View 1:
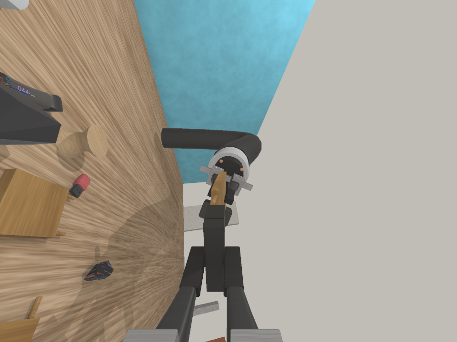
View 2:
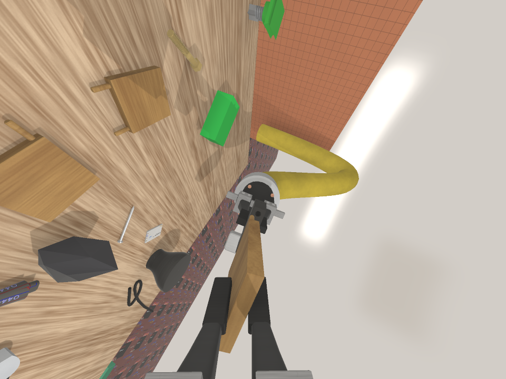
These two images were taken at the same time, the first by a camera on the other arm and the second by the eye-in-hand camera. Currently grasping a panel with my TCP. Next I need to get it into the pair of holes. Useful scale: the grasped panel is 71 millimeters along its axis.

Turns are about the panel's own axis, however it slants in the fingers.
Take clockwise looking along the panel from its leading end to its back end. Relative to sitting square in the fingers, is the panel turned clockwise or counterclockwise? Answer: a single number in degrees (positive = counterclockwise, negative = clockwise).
20

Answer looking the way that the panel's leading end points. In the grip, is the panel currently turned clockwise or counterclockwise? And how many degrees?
clockwise, 20 deg

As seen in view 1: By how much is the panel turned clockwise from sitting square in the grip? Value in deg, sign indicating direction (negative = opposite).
-20
